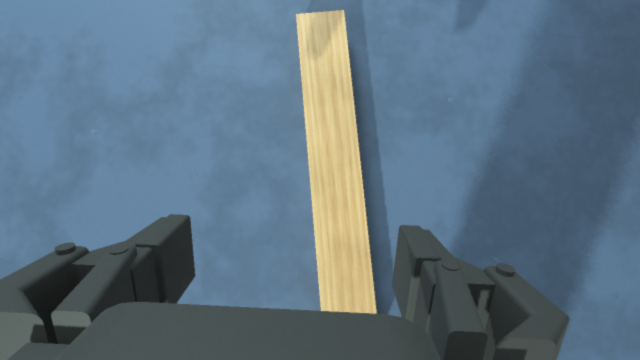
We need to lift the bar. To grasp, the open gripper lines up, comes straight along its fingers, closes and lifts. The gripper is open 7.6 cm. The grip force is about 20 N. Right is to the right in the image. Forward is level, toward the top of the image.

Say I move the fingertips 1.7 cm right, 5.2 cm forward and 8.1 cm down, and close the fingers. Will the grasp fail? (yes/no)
no

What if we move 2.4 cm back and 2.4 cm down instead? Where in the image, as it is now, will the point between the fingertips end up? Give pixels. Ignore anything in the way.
[298, 302]

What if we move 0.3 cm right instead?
[301, 251]

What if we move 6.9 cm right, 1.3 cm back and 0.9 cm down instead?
[468, 282]

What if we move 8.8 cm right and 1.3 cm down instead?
[508, 249]
